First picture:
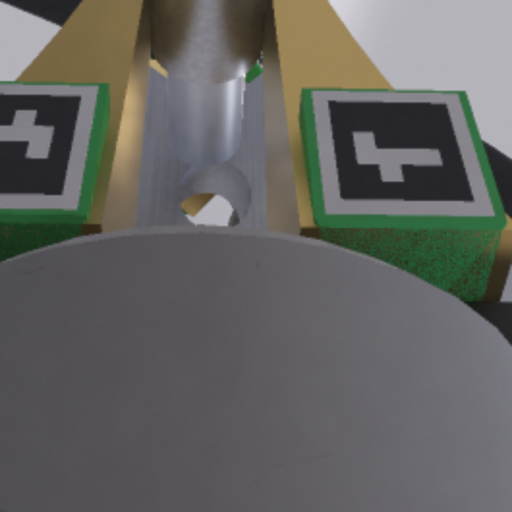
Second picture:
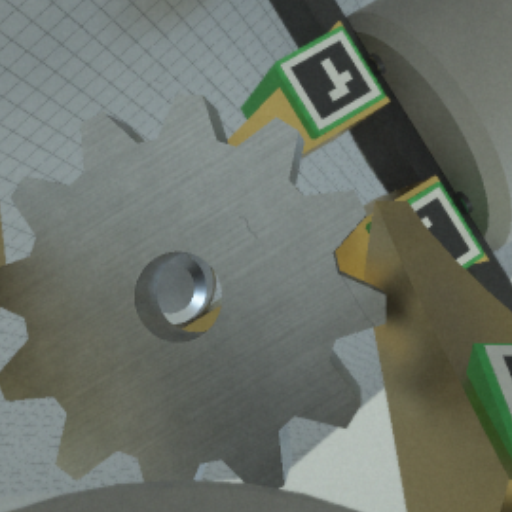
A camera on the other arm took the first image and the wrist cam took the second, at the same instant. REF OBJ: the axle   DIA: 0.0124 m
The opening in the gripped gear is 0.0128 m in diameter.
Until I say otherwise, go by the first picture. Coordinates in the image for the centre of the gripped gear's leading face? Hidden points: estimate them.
(215, 194)
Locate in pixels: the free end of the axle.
(204, 142)
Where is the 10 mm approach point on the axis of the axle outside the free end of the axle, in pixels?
(203, 176)
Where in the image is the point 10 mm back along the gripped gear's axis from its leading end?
(209, 216)
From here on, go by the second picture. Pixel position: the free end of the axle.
(170, 288)
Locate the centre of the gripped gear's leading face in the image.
(196, 291)
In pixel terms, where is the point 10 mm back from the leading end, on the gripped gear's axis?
(183, 294)
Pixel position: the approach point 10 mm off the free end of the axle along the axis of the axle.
(168, 291)
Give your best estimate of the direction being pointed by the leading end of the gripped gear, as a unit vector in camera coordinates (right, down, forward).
[0.14, 0.14, 0.98]
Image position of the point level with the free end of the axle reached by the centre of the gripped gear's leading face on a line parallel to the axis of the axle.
(195, 288)
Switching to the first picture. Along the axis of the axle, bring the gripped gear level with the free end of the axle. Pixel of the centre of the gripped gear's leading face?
(216, 161)
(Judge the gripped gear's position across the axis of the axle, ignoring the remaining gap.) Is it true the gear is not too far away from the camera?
Yes
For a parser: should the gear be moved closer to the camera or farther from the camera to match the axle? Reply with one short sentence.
It should be moved farther from the camera.
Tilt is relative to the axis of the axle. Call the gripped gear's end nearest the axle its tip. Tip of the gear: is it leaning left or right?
Right.
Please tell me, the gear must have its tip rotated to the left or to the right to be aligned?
To the left.
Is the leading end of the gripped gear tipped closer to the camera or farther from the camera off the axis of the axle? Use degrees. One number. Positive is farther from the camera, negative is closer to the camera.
-10
